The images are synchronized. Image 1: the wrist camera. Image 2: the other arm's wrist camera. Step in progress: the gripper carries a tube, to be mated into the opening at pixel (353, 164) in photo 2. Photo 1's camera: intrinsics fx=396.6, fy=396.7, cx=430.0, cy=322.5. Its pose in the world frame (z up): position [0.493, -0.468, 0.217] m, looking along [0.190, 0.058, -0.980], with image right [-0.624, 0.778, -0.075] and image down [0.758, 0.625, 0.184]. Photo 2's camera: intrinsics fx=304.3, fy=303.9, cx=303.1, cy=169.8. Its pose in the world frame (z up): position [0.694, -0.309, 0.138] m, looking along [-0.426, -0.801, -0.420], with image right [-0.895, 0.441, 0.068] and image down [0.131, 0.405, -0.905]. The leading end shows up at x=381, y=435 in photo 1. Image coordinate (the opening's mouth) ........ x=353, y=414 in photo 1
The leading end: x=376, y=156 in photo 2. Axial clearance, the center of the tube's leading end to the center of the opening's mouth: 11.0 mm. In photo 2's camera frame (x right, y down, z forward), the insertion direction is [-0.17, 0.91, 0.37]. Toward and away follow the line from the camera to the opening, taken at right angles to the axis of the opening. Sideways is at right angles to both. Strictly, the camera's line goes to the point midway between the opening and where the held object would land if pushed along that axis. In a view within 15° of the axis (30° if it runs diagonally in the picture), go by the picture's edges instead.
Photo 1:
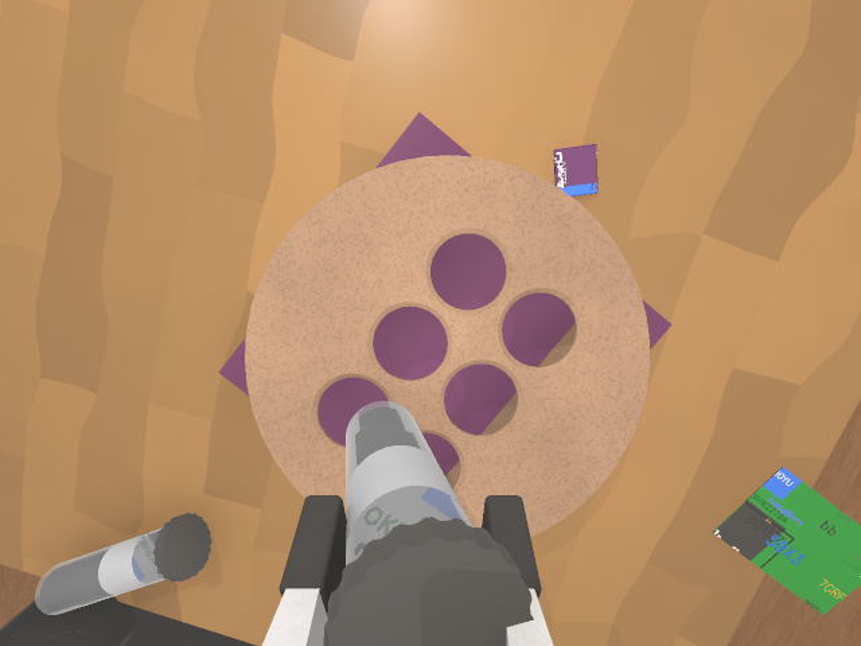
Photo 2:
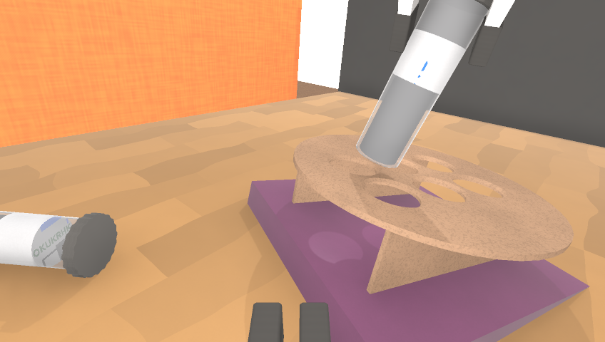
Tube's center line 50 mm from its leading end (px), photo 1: x=397, y=497
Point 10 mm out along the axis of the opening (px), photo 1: x=348, y=422
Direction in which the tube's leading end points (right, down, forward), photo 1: [-0.21, -0.08, 0.97]
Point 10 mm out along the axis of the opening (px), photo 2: x=356, y=150
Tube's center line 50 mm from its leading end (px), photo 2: x=417, y=80
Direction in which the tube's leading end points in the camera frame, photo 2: [-0.36, 0.83, 0.41]
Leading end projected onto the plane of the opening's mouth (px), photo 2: x=371, y=172
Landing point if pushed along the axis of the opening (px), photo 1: x=385, y=425
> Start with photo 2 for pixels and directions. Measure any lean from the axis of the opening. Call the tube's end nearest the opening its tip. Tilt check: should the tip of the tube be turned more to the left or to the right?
right
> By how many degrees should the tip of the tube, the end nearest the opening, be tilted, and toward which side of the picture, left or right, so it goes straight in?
12° to the right
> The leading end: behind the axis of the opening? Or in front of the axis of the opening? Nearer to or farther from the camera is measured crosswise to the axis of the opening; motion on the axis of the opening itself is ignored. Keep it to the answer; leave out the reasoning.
In front
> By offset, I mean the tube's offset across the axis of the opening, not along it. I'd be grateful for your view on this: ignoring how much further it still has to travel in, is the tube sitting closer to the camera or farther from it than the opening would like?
closer
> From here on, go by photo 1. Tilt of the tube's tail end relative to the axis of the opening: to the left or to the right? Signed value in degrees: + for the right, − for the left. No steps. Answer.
11
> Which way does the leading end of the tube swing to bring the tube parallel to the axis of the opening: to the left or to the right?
Right
